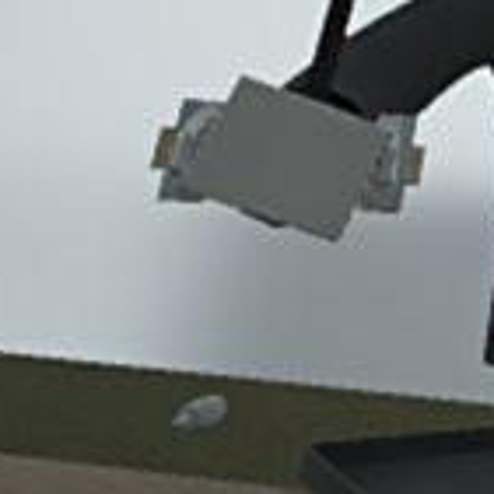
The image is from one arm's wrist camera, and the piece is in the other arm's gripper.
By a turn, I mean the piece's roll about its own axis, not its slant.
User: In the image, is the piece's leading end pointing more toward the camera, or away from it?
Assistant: Toward
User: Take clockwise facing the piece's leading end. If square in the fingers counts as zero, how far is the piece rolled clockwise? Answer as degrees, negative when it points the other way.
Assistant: 16.1
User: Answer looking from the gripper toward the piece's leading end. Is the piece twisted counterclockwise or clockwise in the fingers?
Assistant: Counterclockwise
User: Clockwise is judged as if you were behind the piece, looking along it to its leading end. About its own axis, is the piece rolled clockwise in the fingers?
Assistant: No
